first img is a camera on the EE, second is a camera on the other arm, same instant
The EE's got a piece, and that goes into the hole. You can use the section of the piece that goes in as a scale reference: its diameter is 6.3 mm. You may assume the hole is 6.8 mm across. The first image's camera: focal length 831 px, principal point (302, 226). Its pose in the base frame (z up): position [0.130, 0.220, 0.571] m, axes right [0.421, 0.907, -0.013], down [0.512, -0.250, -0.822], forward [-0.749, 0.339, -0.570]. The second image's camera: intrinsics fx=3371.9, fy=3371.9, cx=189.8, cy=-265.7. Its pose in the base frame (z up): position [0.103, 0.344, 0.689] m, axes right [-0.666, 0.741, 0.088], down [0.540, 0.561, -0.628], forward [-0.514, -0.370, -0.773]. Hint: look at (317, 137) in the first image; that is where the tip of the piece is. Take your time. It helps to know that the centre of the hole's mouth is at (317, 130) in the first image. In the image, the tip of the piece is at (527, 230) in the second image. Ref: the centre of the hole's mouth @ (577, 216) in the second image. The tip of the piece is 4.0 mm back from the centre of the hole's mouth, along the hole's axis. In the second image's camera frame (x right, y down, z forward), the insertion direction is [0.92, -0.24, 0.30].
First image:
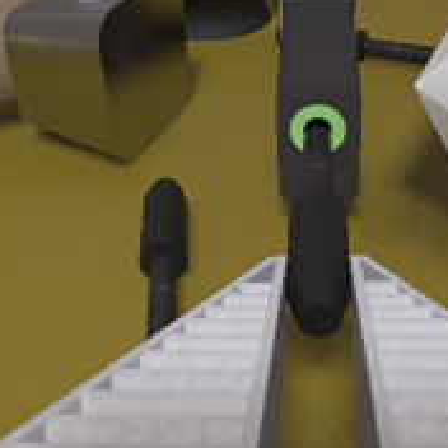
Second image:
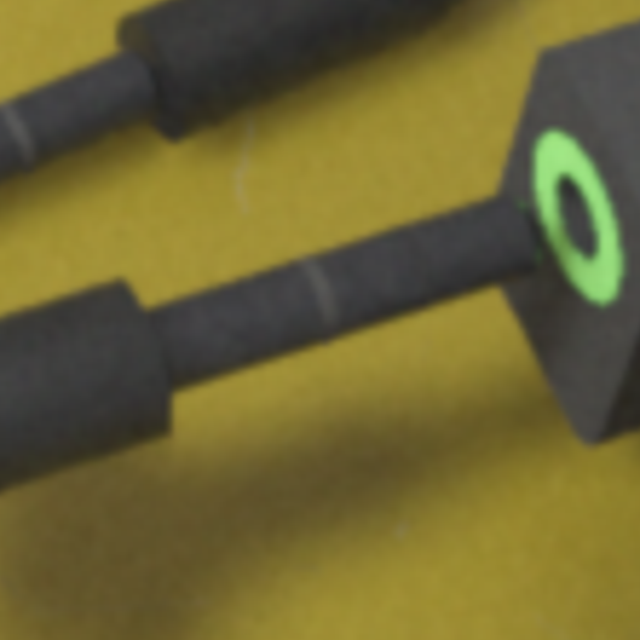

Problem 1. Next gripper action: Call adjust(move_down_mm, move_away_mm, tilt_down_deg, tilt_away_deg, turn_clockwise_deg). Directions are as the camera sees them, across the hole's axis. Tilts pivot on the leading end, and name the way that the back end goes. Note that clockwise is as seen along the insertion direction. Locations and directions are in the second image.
adjust(0.2, 0.1, 0, 0, 0)
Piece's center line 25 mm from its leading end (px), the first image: (317, 198)
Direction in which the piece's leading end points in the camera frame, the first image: [0.01, -0.57, 0.82]
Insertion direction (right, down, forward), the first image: [0.01, -0.57, 0.82]
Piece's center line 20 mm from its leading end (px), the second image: (273, 313)
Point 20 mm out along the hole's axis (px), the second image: (326, 298)
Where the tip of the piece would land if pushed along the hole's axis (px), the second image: (576, 214)
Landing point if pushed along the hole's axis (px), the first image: (317, 129)
